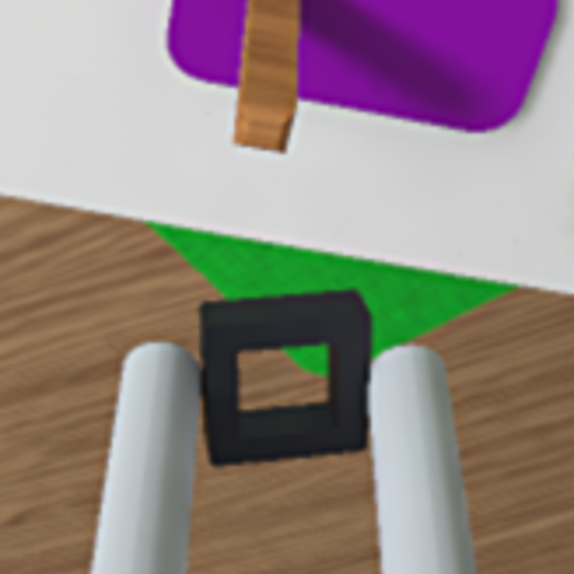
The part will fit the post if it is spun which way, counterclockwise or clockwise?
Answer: clockwise

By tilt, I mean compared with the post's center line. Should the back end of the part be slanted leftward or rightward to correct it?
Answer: It should be slanted leftward.

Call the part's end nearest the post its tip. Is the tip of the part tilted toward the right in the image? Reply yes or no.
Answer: no

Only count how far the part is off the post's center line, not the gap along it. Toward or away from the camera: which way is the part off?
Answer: Toward the camera

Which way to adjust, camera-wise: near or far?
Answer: Far.

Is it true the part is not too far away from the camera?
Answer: Yes

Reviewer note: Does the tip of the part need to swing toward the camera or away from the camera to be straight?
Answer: The tip needs to swing 17° toward the camera.

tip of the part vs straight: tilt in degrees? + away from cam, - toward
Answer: +17°

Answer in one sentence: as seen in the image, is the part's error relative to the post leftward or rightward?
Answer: Its error is rightward.

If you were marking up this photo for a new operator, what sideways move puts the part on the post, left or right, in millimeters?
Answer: Left, 4.2 mm
